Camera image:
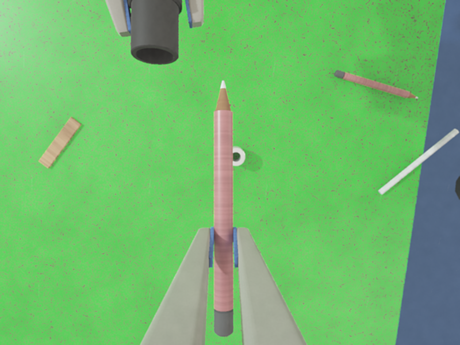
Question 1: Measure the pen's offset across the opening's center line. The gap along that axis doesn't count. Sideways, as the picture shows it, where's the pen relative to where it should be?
Too far right
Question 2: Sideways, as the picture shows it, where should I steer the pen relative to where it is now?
Further left
